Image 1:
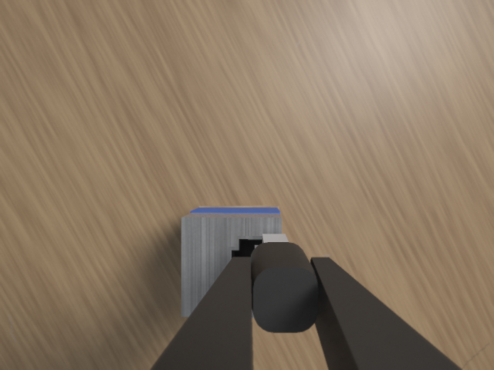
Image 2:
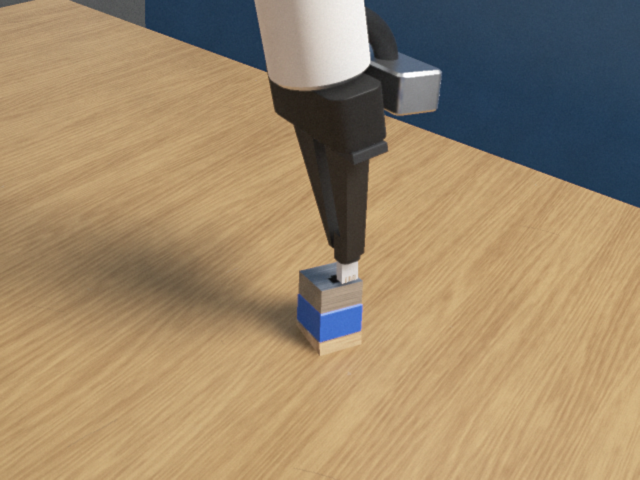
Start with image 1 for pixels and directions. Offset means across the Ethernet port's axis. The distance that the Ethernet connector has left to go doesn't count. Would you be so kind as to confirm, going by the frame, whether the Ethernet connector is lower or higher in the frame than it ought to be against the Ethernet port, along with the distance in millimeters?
Higher, 2.4 mm
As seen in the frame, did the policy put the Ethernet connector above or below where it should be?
Above
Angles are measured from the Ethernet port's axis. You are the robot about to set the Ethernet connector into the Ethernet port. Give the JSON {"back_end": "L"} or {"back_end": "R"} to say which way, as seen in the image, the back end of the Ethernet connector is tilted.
{"back_end": "R"}
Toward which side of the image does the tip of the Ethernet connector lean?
Left
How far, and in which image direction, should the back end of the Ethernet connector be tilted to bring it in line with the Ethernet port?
2° to the left
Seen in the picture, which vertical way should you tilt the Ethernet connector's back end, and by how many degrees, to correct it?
Up, 5°
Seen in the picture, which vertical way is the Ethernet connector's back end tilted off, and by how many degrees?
Down, 5°
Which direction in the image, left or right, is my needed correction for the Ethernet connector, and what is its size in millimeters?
Left, 6.5 mm
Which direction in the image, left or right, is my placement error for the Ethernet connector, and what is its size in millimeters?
Right, 6.5 mm
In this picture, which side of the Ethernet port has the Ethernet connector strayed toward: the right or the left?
It has strayed toward the right.
